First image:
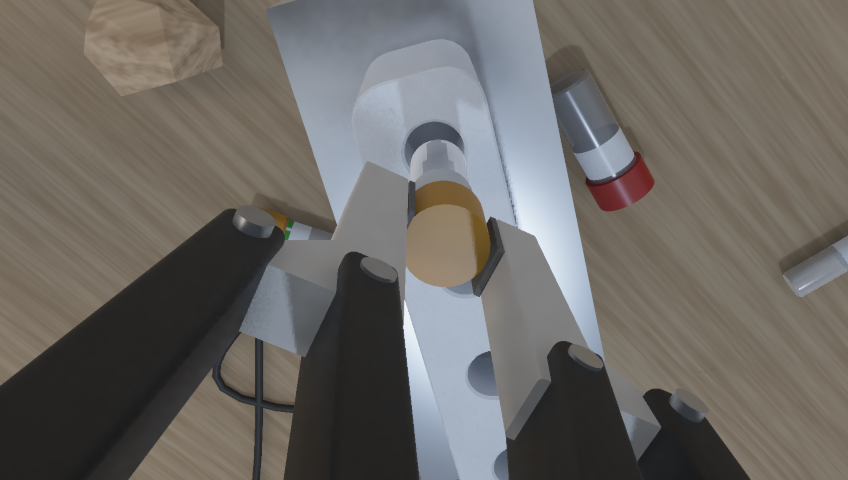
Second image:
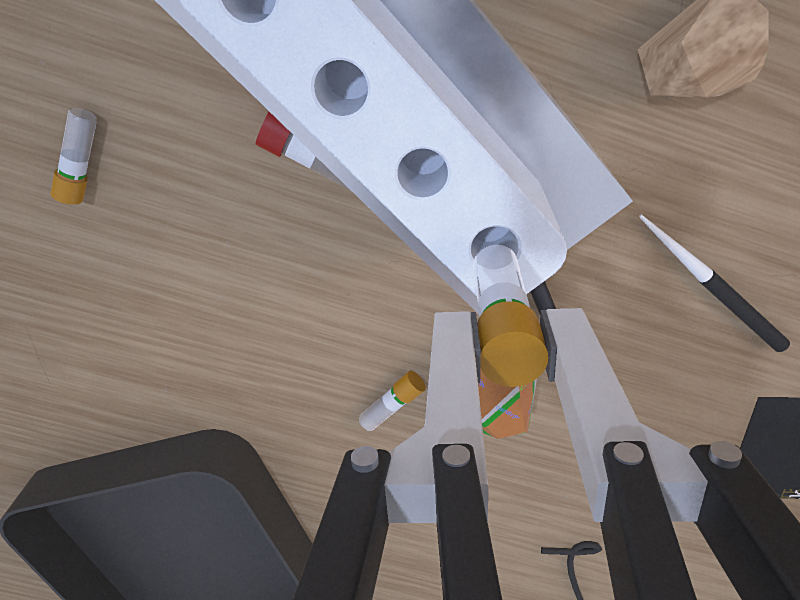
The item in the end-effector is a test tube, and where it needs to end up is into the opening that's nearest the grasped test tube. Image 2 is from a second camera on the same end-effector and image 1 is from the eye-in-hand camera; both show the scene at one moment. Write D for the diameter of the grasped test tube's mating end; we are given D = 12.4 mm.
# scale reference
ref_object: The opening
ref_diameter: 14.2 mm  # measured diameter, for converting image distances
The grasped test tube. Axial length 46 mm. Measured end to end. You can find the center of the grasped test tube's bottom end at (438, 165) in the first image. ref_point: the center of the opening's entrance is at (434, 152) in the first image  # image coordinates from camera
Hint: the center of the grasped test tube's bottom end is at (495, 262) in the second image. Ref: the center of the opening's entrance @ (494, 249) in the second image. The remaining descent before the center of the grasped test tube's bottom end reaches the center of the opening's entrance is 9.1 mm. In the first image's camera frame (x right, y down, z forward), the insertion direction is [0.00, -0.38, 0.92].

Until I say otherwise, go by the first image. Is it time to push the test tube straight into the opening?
Yes. It's lined up and straight, so guide it straight in.
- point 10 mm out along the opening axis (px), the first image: (435, 164)
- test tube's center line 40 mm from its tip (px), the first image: (444, 232)
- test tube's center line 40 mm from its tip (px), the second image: (510, 343)
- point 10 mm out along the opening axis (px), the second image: (498, 264)
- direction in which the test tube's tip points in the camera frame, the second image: [0.04, -0.51, 0.86]
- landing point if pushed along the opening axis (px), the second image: (492, 248)
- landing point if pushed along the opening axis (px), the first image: (437, 154)
